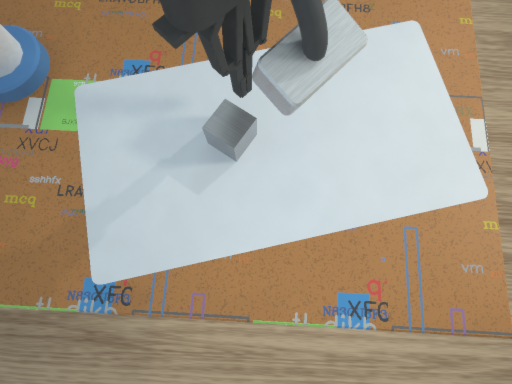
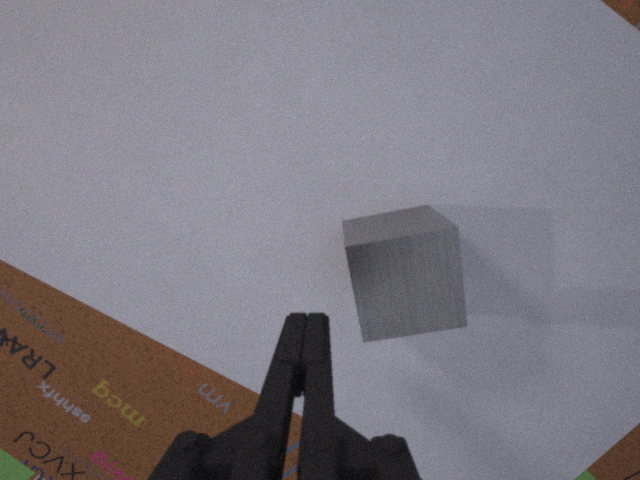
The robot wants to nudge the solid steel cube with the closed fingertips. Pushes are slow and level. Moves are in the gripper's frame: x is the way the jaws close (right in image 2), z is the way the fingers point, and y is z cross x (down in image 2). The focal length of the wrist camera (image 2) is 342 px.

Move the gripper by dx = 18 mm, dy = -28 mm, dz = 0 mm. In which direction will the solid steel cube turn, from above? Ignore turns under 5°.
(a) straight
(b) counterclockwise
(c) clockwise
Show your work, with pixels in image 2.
The push goes from (307, 328) to (354, 261).
In image 2, it goes mostly up.
The center of mass is at (397, 268). Projected to the push's height, it's at (405, 283).
The push's line passes left of the center of mass.
Pushing up, left of the center of mass, turns it clockwise.
Answer: c

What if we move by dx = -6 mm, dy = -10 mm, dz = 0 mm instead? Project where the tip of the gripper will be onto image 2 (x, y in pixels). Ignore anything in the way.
(290, 305)

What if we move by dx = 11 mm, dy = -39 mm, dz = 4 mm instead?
(336, 229)

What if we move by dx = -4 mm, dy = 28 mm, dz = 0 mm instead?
(301, 387)

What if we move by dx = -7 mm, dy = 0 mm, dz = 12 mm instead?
(294, 313)
